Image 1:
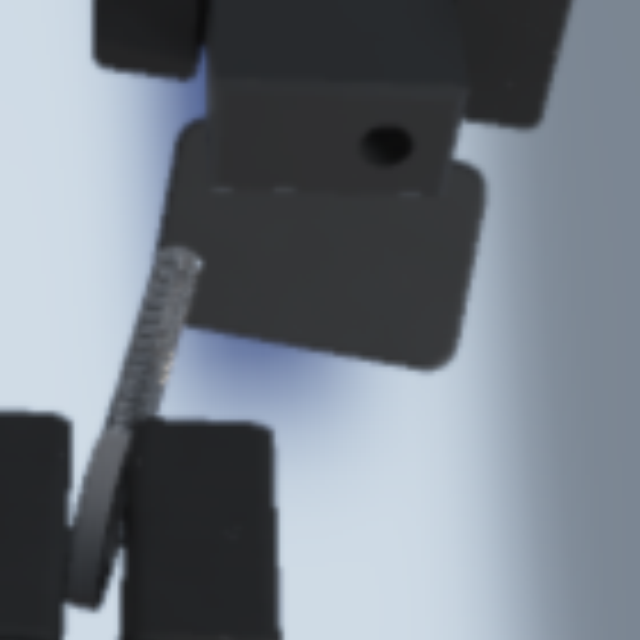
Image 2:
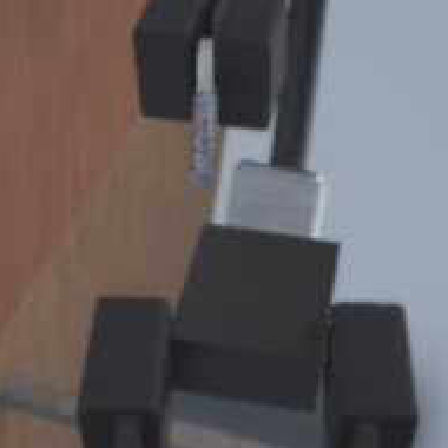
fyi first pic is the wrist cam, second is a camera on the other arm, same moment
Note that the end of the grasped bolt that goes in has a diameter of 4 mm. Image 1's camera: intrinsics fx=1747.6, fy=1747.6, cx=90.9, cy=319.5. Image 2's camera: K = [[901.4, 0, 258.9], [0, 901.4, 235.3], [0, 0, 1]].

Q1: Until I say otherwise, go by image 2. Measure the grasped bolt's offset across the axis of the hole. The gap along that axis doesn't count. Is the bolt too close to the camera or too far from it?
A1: Too close

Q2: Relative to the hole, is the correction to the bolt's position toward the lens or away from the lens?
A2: Away from the lens

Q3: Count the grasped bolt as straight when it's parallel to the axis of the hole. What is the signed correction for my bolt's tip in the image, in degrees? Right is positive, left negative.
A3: -11.0°

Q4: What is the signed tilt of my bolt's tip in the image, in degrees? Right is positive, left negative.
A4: 11.0°

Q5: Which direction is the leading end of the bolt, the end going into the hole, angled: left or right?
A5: right

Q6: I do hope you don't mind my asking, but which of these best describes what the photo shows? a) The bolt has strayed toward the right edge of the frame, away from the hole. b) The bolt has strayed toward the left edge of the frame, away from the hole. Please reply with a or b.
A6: b

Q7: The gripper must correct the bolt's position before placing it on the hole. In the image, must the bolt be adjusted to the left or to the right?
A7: To the right
